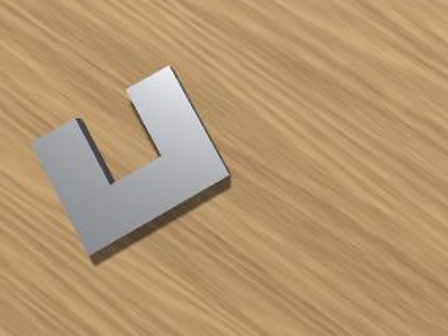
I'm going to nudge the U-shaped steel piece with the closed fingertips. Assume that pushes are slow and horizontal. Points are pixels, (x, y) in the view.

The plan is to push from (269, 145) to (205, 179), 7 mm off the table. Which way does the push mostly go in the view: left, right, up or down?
left

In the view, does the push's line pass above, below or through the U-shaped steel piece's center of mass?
Below it

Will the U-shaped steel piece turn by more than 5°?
Yes.
